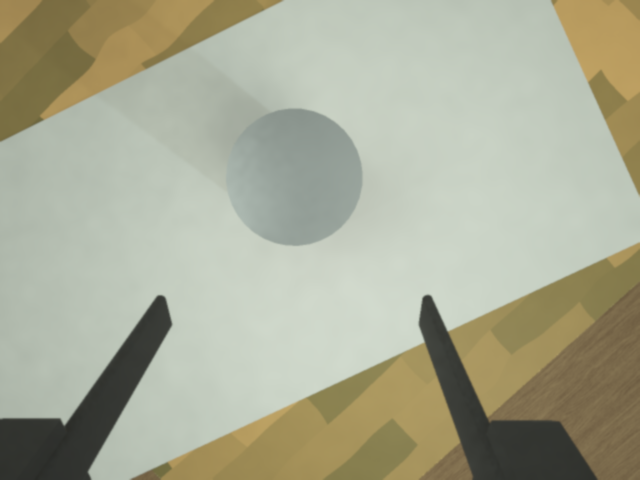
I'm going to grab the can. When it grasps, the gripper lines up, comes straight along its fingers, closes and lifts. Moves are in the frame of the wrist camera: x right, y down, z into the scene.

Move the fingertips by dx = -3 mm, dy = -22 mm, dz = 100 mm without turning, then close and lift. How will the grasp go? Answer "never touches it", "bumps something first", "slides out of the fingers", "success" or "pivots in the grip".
slides out of the fingers
